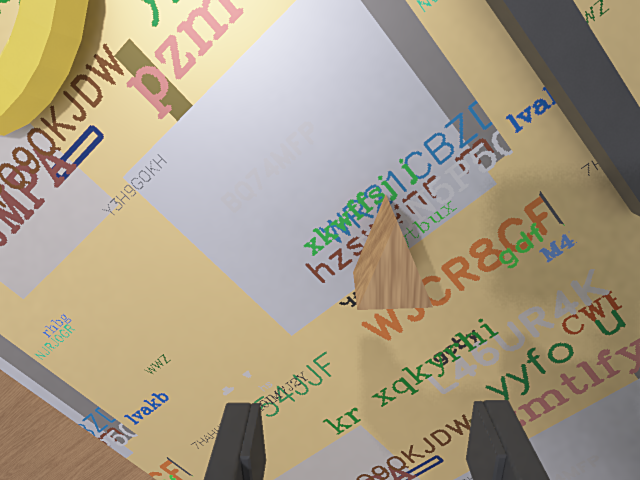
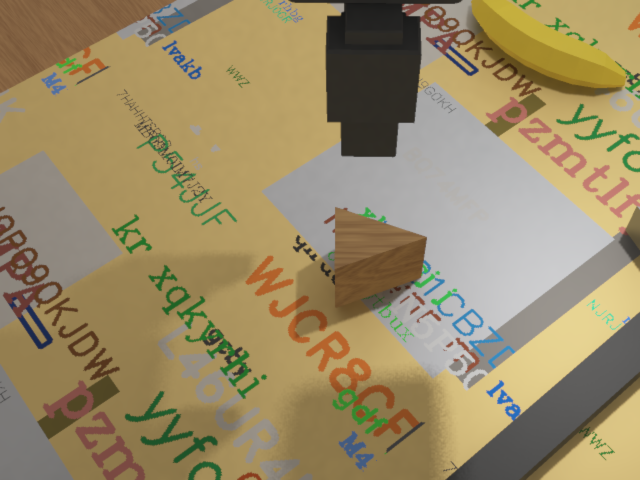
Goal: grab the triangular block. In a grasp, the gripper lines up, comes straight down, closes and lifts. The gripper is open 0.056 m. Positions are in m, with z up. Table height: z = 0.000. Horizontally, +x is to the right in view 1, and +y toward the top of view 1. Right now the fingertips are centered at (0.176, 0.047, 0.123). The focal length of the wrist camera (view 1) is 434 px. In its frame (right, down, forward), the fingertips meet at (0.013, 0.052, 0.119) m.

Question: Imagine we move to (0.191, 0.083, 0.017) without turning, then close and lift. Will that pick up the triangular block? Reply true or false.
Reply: true

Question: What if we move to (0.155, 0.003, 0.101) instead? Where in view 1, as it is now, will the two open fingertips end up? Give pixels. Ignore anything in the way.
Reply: (221, 476) and (377, 475)

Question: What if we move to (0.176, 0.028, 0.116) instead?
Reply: (269, 461) and (453, 460)

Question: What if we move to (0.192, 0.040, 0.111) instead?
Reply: (321, 420) and (507, 418)
